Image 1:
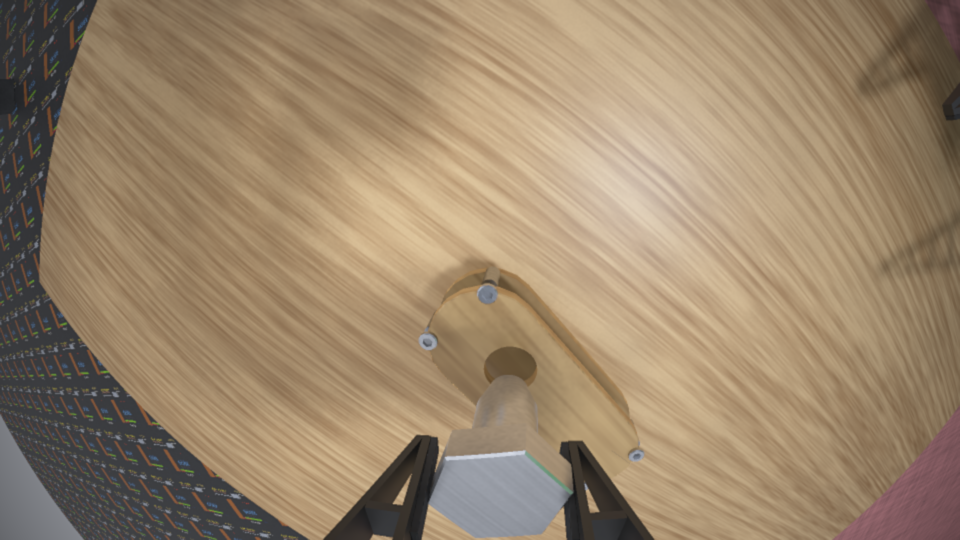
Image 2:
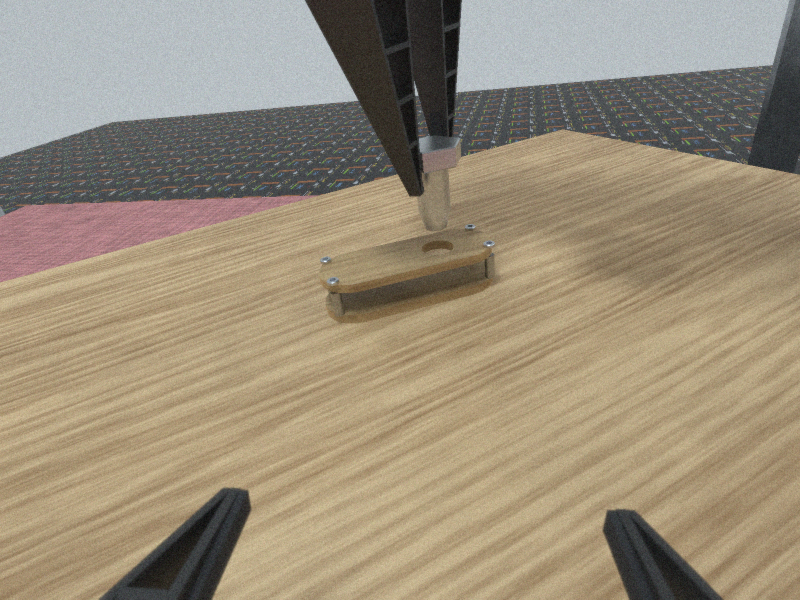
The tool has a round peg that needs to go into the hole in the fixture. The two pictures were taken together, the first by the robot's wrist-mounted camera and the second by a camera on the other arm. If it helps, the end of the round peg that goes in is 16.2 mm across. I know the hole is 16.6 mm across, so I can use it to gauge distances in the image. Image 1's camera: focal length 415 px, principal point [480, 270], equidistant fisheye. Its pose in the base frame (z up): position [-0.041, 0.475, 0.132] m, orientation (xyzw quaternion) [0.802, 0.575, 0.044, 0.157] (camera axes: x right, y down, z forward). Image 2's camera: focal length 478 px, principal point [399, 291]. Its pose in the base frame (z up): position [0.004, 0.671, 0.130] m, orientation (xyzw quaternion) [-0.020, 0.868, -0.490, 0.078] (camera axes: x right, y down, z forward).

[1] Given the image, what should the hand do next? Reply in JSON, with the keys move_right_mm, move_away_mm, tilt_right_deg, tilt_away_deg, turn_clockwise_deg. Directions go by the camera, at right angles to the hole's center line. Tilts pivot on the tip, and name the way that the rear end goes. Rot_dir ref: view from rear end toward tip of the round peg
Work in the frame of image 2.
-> {"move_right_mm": 0.0, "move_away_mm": 0.0, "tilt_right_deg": 0, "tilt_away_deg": 0, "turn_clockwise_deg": 0}
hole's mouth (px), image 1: [510, 370]
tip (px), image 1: [508, 391]
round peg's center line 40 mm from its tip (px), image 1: [497, 497]
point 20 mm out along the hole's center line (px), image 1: [507, 408]
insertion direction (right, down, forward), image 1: [0.11, -0.30, 0.95]
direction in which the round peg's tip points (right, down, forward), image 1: [0.11, -0.30, 0.95]
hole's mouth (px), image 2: [437, 247]
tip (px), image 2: [435, 226]
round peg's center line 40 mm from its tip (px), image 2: [429, 146]
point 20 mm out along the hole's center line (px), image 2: [434, 210]
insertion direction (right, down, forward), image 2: [0.12, 0.85, 0.51]
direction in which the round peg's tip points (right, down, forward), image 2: [0.11, 0.85, 0.51]
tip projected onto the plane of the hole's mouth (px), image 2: [437, 247]
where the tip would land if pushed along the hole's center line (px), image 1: [510, 370]
